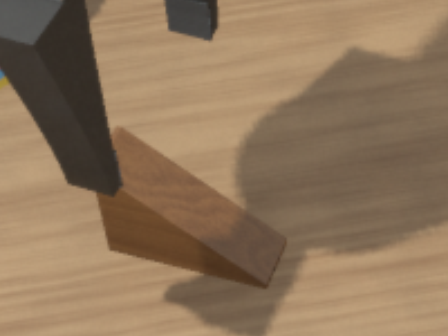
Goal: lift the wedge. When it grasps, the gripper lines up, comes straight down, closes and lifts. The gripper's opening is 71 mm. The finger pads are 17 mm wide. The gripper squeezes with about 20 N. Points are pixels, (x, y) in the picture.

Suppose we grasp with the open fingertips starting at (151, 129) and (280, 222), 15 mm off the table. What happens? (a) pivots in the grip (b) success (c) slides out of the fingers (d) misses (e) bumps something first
c
